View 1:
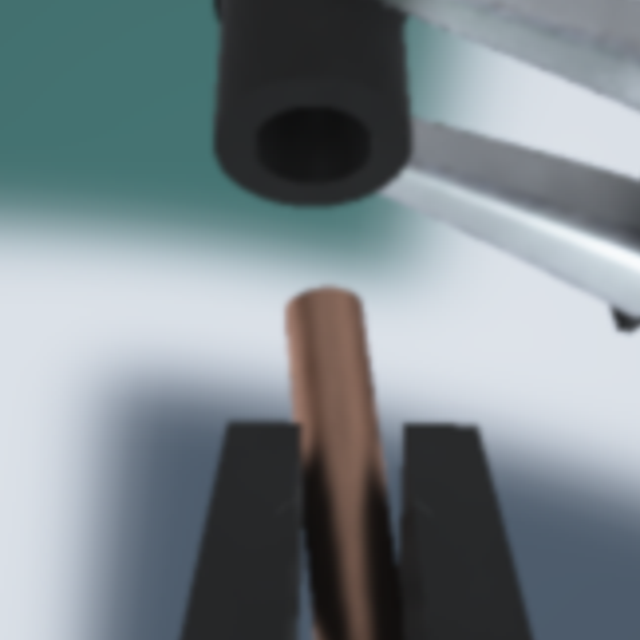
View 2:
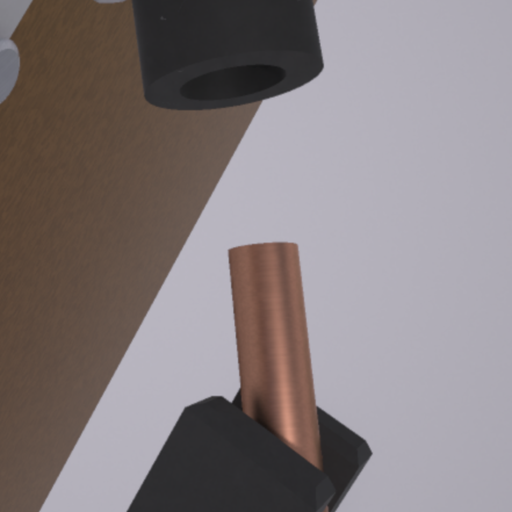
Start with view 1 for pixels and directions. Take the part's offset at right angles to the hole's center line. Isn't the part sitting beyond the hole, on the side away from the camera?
Yes
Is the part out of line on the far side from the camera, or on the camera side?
On the far side from the camera, 1.4 mm.
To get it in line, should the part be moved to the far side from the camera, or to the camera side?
To the camera side, 1.4 mm.
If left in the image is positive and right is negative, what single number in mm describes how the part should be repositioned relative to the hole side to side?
+1.3 mm
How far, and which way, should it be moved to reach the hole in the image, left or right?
1.3 mm left
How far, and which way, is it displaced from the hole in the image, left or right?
1.3 mm right
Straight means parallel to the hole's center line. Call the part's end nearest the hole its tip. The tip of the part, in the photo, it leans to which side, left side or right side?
left
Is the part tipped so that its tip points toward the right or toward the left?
Its tip points toward the left.
